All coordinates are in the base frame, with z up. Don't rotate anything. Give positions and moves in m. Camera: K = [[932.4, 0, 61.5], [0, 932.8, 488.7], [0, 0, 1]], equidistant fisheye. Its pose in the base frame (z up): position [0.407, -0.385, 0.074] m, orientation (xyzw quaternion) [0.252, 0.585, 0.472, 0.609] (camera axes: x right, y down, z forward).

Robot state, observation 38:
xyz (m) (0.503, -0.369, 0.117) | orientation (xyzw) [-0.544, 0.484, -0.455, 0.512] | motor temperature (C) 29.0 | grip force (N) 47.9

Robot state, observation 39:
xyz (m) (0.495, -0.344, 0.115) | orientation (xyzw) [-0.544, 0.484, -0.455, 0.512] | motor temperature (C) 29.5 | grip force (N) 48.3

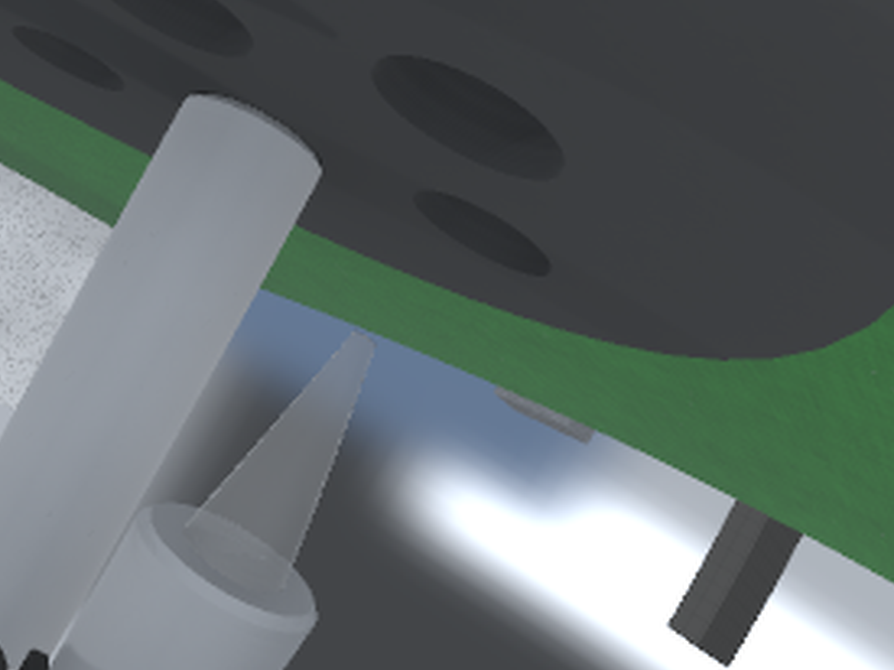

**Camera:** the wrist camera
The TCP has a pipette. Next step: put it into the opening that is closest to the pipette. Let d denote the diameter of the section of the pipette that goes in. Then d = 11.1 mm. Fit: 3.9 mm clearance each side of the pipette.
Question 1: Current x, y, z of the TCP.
(0.495, -0.344, 0.115)
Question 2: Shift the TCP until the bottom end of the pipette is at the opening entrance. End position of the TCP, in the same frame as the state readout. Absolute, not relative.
(0.492, -0.347, 0.094)
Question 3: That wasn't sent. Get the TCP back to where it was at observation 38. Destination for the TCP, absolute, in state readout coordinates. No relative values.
(0.503, -0.369, 0.117)
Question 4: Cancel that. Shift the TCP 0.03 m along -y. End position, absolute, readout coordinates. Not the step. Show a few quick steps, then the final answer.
Now at (0.495, -0.344, 0.115)
Move by (0.000, -0.030, 0.000)
x: 0.495 + 0.000 = 0.495
y: -0.344 - 0.030 = -0.374
z: 0.115 + 0.000 = 0.115
=> (0.495, -0.374, 0.115)
